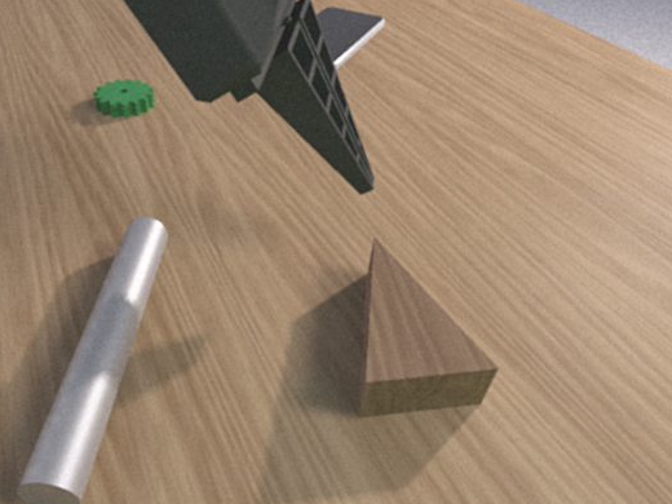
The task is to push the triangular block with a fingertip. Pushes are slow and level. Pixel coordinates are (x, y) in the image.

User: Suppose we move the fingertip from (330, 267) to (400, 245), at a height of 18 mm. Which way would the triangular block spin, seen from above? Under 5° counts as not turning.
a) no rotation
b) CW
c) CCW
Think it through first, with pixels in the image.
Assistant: In the image, it goes mostly right.
The center of mass is at (404, 340). Projected to the push's height, it's at (406, 332).
The push's line passes above the center of mass.
Pushing right, above the center of mass, turns it clockwise.
Answer: b
